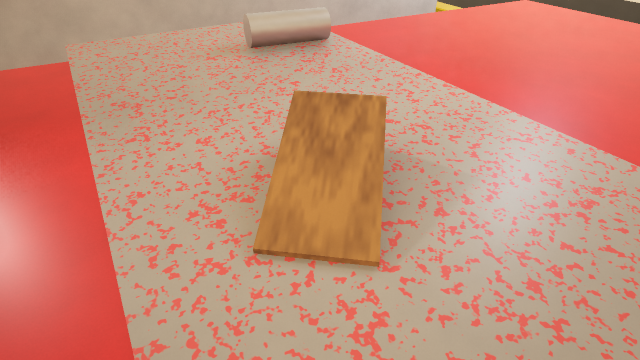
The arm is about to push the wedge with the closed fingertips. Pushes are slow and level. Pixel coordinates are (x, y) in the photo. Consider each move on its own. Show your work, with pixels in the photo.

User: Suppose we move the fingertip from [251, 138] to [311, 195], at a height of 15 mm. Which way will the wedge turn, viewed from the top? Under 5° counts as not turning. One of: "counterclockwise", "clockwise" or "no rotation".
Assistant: Center of mass: [332, 157]
Looking along the push, its line passes 30 mm right of the center of mass.
Pushing on the right turns it counterclockwise.
Answer: counterclockwise

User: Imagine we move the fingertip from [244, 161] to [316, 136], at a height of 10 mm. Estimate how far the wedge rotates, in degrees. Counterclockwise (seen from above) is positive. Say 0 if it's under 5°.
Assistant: Center of mass: [332, 157]
Looking along the push, its line passes 27 mm left of the center of mass.
Pushing on the left turns it clockwise.
Answer: -23
